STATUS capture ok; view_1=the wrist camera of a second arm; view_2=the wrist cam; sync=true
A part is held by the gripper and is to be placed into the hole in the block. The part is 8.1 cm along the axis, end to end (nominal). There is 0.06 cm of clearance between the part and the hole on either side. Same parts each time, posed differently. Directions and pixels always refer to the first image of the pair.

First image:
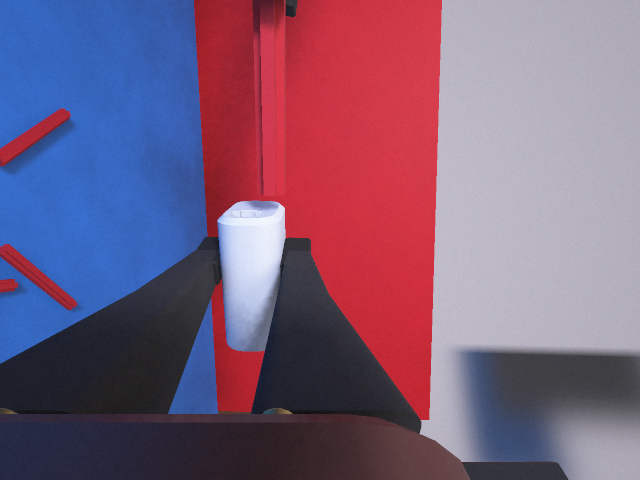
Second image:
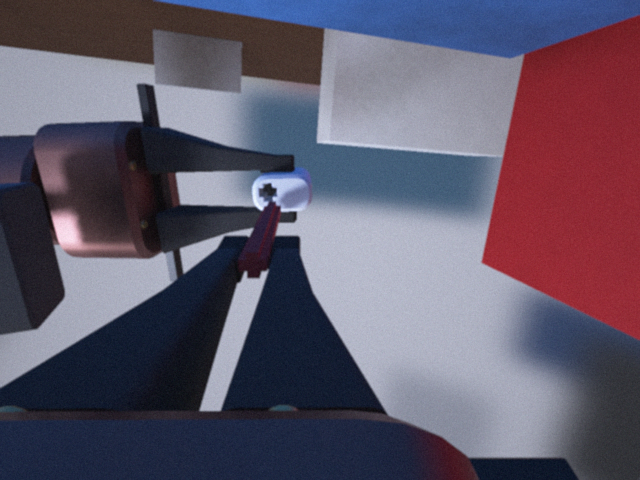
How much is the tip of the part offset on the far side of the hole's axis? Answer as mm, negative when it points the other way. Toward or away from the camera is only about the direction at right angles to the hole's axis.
1.3
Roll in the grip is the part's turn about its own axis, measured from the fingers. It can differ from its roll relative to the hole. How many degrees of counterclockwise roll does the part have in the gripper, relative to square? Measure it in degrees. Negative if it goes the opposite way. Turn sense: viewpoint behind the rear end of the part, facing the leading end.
0
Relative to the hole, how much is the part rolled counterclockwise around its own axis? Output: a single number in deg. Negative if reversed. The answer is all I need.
-2
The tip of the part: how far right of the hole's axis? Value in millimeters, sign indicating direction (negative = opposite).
8.7
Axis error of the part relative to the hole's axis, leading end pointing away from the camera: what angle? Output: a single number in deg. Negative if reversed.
-1
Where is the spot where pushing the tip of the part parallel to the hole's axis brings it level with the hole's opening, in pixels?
(272, 211)
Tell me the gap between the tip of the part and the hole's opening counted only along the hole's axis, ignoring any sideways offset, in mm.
6.2

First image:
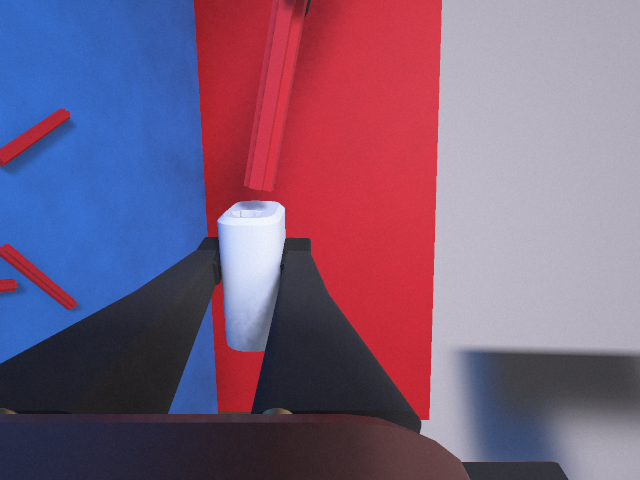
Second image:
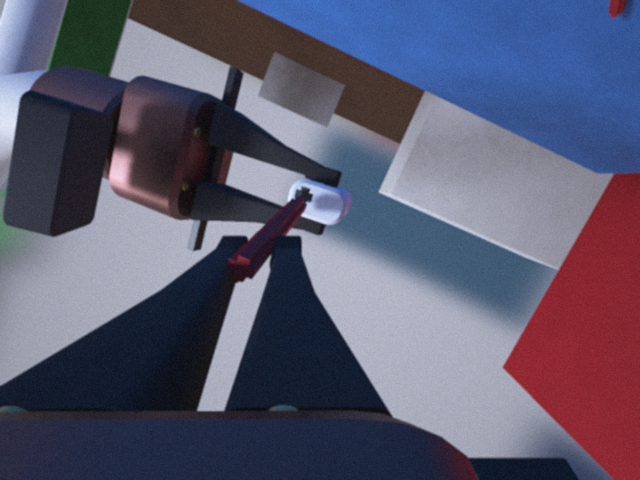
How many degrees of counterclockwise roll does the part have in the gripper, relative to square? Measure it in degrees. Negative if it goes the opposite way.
-21
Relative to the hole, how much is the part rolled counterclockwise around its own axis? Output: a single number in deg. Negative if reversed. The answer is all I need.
-5
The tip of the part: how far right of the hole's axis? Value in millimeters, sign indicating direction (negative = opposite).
4.4
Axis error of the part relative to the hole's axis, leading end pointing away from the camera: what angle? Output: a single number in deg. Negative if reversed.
0
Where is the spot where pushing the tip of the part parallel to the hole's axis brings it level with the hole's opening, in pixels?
(259, 213)
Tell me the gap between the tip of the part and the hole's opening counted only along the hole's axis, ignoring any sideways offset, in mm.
8.4
